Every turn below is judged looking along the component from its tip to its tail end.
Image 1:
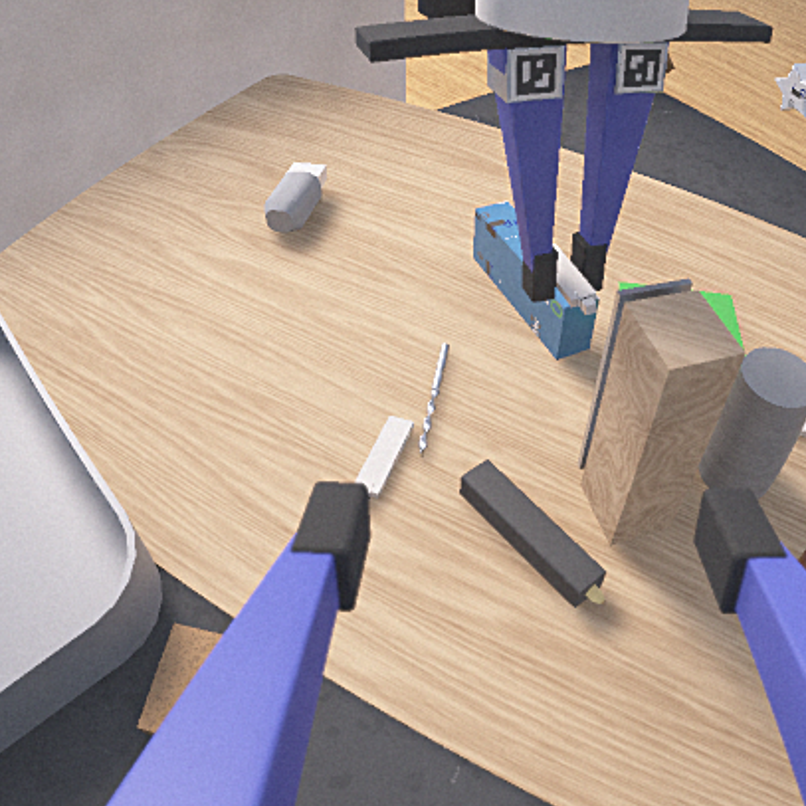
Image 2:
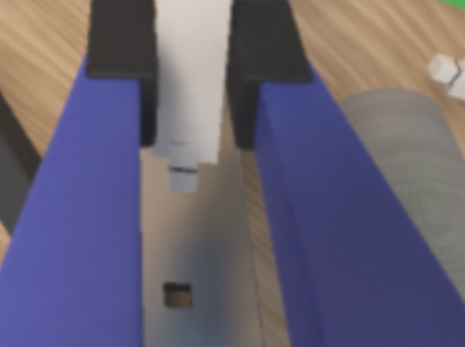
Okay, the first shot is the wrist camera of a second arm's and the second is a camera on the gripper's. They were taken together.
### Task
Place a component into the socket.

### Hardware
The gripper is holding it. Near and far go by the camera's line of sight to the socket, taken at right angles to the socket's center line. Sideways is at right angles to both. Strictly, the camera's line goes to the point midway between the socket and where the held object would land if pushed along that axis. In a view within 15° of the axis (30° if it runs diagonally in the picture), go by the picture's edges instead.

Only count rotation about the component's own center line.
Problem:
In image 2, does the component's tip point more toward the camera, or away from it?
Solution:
Away

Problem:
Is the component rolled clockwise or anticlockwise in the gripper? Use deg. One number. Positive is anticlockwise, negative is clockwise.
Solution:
+8
